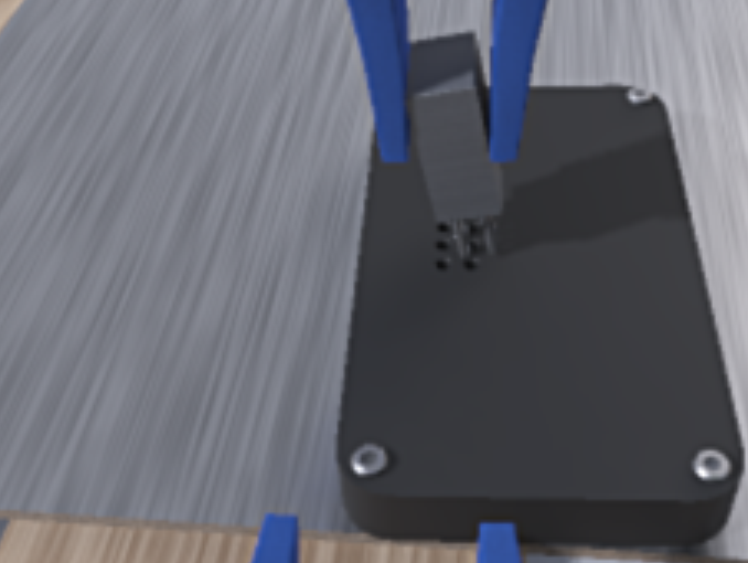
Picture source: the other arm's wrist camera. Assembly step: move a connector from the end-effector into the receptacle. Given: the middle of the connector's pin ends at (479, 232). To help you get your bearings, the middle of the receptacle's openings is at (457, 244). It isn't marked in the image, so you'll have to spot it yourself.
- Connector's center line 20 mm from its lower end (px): (459, 145)
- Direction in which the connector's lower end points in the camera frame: [0.22, 0.70, 0.68]
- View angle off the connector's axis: 48.9°
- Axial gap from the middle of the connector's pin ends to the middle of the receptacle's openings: 0.8 mm
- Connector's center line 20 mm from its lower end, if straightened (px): (480, 143)
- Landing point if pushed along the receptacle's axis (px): (479, 236)
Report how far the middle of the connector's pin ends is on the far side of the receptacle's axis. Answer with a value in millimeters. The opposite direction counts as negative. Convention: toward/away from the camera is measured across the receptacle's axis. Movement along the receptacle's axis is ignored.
2.3
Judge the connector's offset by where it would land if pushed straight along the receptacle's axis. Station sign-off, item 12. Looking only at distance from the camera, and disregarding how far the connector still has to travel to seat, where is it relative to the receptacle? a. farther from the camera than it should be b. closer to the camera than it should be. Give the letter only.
a
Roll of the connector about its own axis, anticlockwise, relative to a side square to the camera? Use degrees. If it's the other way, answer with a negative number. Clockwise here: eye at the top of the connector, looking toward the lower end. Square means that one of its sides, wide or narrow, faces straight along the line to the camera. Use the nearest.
-8.3
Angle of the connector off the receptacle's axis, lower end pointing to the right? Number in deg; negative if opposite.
10.1
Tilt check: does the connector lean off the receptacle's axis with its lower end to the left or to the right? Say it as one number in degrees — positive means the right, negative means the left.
10.1
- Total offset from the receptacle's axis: 4.6 mm
